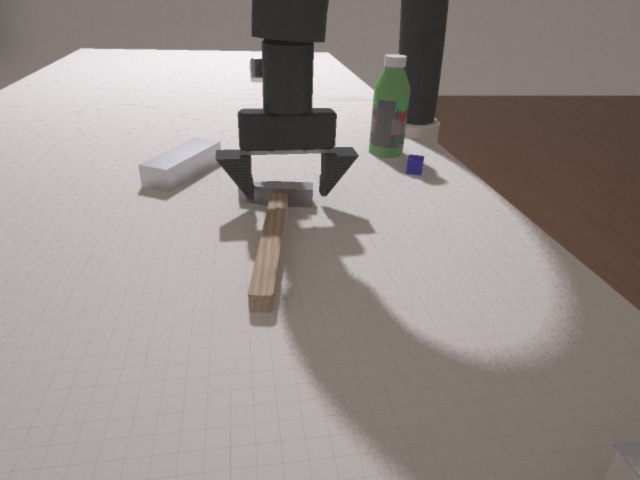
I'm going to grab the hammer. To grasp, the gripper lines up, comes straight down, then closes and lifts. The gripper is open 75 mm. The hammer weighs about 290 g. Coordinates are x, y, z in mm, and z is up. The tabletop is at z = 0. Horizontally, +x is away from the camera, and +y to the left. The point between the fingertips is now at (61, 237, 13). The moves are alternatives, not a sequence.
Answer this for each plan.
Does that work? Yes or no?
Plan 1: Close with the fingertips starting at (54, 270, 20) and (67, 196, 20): No
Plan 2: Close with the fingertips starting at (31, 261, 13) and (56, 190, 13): Yes
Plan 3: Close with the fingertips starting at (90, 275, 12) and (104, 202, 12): No
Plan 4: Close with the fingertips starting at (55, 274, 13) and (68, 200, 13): Yes
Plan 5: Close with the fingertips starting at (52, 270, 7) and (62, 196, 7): Yes
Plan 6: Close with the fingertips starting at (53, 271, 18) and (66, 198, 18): No
